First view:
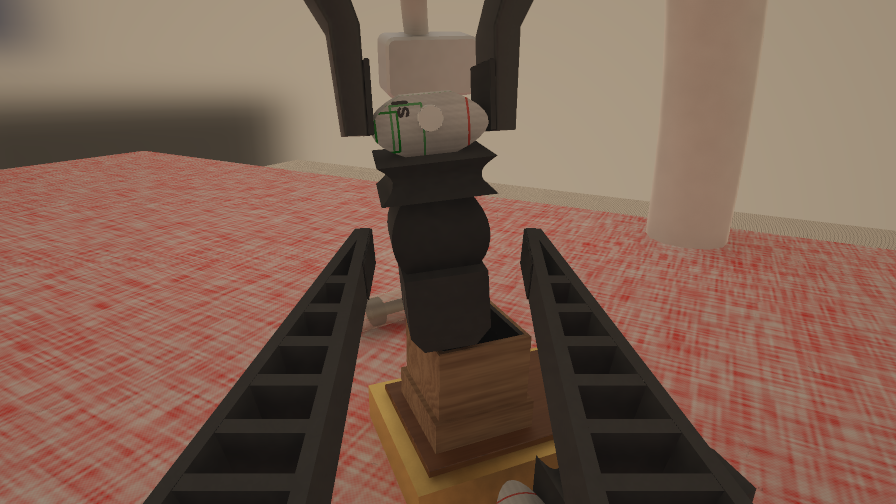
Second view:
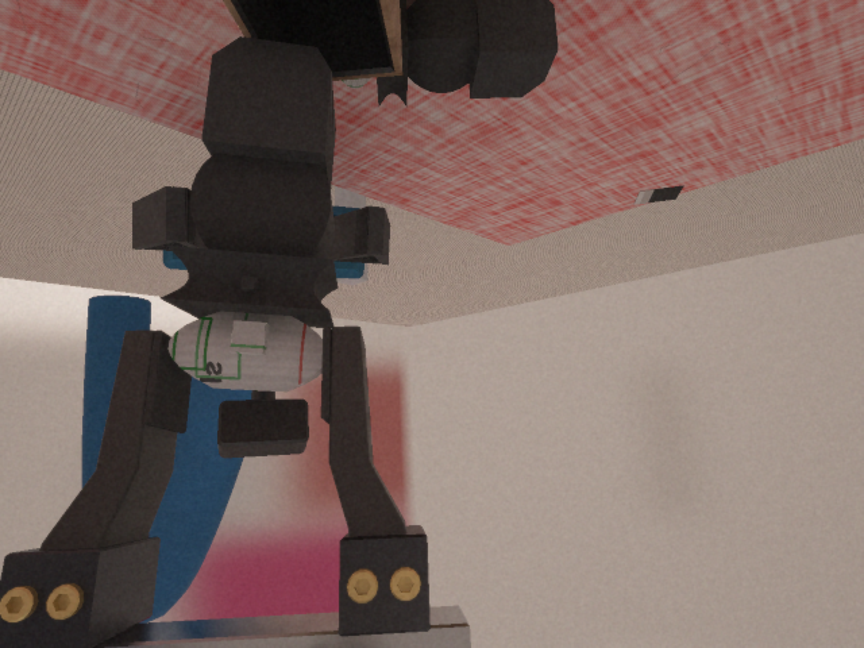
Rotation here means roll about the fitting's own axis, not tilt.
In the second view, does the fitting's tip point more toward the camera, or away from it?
away
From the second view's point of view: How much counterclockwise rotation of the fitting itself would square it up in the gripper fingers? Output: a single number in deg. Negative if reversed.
+5
